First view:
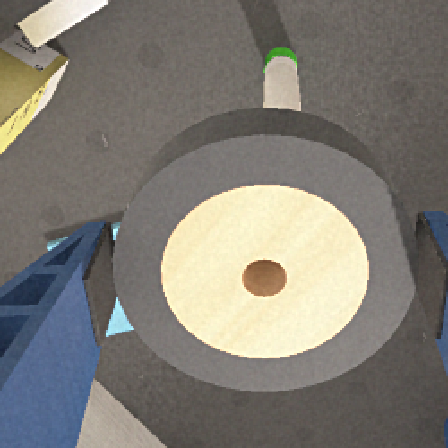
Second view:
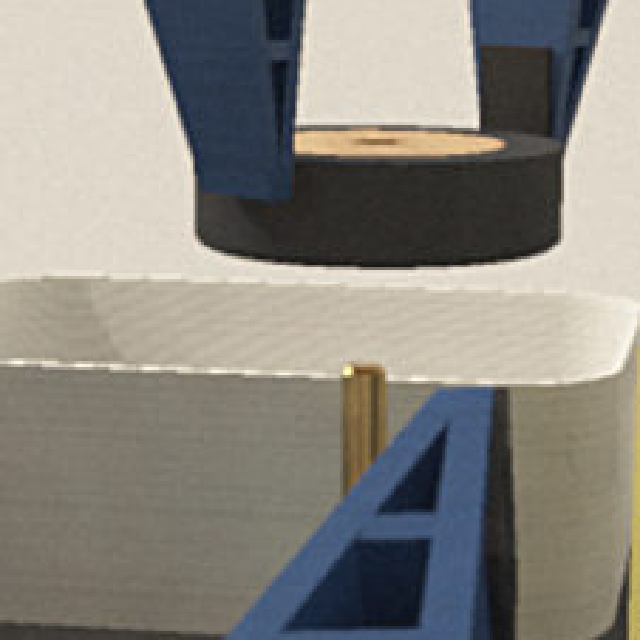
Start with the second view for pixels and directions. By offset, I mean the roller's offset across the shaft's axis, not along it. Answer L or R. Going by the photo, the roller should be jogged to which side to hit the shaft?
L
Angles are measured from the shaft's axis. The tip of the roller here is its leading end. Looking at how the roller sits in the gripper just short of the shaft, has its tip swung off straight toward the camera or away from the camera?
Its tip has swung 2° away from the camera.
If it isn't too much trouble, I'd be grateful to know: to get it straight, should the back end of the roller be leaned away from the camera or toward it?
Away
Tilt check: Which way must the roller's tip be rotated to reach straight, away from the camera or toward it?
The tip must be rotated 2° toward the camera.
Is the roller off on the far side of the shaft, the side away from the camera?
Yes
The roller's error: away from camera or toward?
Away from the camera.
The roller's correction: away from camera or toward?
Toward the camera.
